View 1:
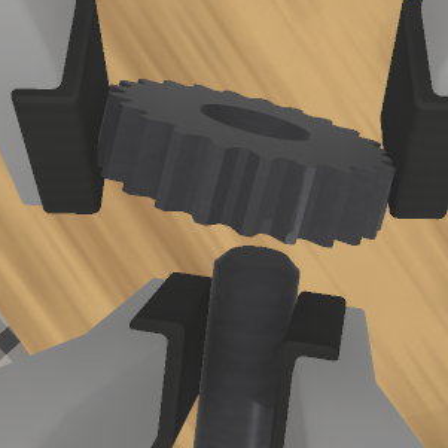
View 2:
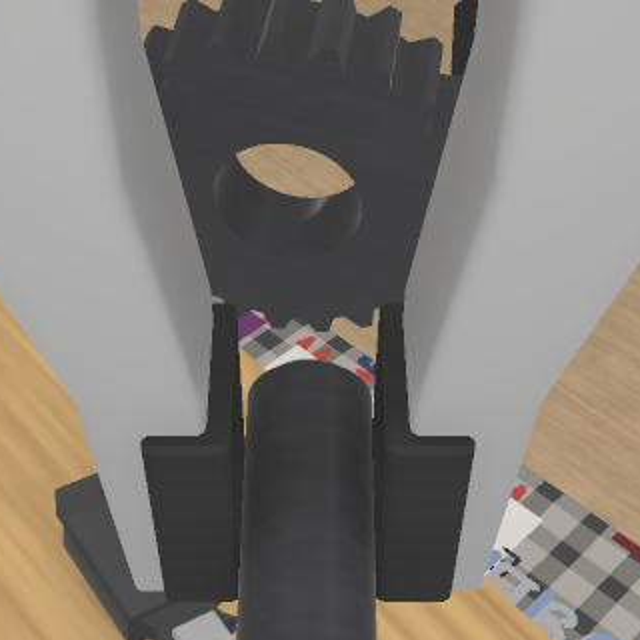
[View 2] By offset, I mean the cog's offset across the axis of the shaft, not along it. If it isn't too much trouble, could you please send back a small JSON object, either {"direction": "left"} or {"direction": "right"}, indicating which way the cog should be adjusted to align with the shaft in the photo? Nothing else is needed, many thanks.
{"direction": "right"}
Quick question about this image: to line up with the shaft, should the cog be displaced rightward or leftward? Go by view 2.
It should be displaced rightward.
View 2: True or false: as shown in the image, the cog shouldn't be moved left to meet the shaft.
True
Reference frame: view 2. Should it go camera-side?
No.
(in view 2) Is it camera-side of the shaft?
Yes.
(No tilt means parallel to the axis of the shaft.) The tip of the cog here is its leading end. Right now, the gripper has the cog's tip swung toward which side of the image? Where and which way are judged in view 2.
Left
